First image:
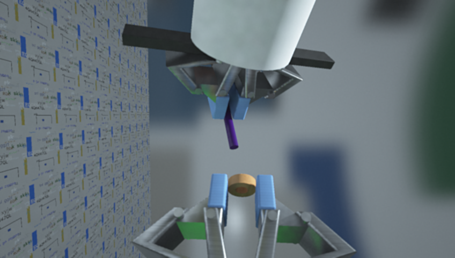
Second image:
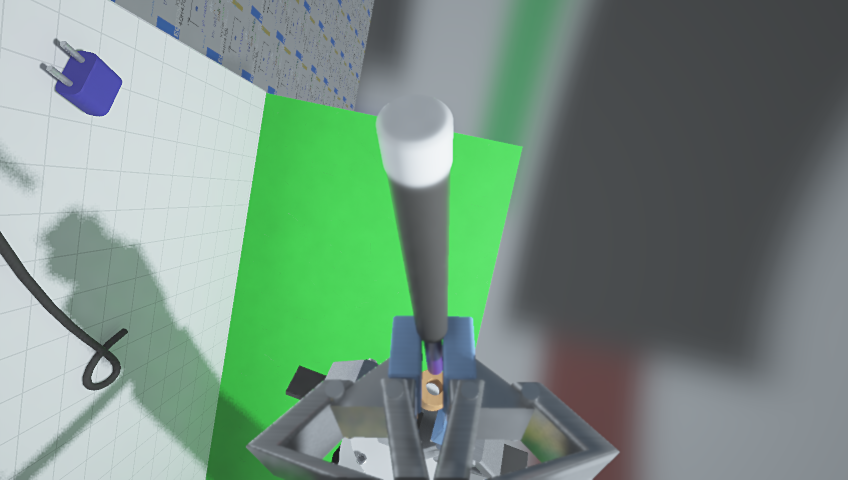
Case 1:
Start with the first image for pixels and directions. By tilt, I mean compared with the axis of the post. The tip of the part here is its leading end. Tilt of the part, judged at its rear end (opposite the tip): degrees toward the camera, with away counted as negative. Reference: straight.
15°
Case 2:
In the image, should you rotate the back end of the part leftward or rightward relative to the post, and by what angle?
Rightward, 11°
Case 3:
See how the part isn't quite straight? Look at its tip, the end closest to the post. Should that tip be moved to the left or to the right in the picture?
Left
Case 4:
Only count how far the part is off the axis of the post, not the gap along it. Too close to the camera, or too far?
Too close.
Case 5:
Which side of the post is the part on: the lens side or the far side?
the lens side
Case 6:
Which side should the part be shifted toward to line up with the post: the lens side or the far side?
the far side
